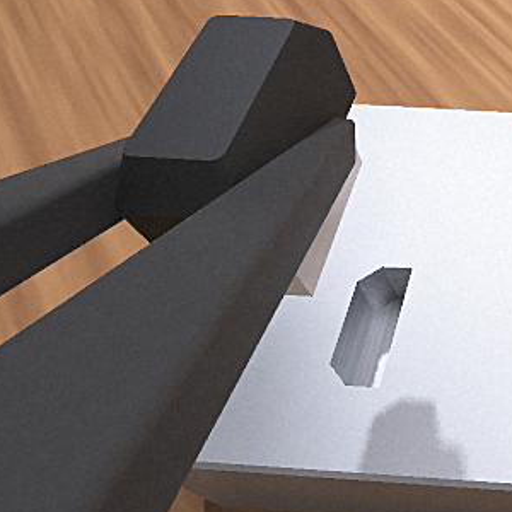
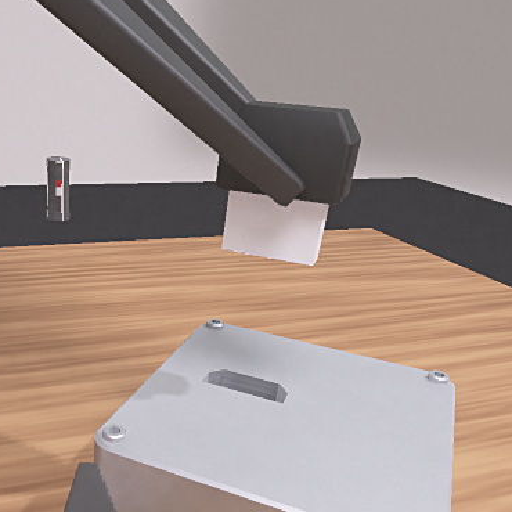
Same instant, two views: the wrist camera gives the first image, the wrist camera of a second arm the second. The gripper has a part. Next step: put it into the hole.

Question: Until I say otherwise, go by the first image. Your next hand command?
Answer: It's lined up and straight, so slide it straight in.
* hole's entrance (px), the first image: (370,322)
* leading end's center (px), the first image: (307,223)
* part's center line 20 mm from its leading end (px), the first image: (261,151)
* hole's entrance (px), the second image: (246,384)
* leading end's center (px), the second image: (270,252)
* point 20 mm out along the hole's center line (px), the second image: (257,322)
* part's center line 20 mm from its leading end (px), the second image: (284,173)
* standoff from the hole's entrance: 40 mm
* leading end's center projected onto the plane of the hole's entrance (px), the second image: (246,384)
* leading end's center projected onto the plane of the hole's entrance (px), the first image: (370,322)

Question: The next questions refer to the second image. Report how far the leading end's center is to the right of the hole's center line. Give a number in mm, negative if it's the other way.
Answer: 0

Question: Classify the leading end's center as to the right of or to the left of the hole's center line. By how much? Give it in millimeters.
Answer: 0 mm
